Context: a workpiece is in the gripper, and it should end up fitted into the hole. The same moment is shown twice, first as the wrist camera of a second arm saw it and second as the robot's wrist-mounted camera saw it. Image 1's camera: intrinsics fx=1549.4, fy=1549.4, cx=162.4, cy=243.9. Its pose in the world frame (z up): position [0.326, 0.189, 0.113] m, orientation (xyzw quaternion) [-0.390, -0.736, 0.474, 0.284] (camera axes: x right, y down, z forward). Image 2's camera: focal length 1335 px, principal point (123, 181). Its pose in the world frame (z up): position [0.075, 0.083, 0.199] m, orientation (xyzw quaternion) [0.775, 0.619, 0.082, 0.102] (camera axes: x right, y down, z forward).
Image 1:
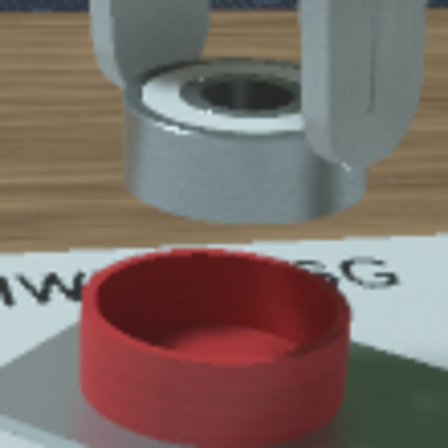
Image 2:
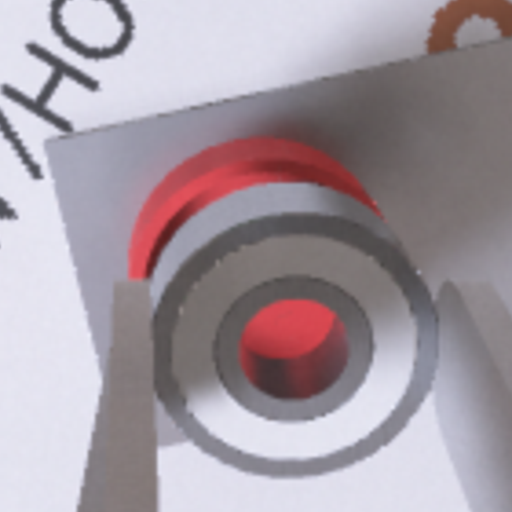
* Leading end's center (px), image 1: (244, 175)
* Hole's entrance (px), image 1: (216, 301)
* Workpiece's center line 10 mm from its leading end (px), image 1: (246, 110)
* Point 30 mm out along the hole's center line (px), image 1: (229, 108)
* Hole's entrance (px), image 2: (266, 292)
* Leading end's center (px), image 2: (282, 311)
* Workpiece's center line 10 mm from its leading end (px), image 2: (291, 343)
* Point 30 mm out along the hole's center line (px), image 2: (291, 374)
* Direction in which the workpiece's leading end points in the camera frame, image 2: [0.00, -0.30, 0.96]
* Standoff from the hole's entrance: 19.0 mm
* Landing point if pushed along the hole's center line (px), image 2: (267, 265)
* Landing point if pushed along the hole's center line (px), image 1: (235, 294)

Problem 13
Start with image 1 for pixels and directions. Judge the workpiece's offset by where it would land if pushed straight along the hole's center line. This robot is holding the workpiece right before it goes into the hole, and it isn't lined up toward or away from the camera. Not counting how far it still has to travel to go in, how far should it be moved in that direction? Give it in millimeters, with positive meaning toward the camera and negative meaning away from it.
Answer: +3.0 mm

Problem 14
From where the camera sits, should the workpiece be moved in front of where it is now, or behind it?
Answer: in front

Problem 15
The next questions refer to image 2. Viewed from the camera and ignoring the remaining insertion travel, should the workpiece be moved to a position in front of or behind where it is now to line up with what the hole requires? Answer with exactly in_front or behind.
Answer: behind
